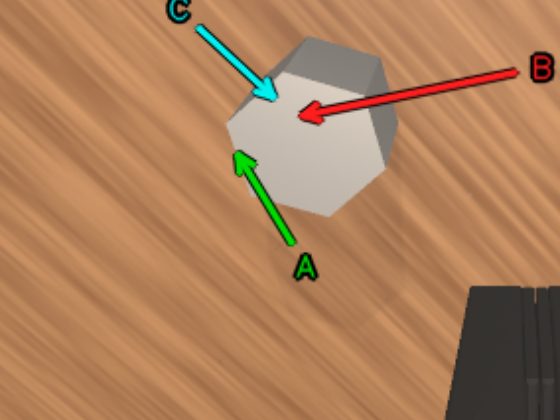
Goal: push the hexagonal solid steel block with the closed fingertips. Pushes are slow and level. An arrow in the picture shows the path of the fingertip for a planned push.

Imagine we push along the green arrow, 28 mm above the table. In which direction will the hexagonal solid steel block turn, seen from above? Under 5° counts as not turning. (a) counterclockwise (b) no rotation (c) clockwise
c

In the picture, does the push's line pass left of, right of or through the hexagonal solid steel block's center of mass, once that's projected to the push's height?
Left of it

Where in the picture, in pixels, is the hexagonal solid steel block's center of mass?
(318, 123)
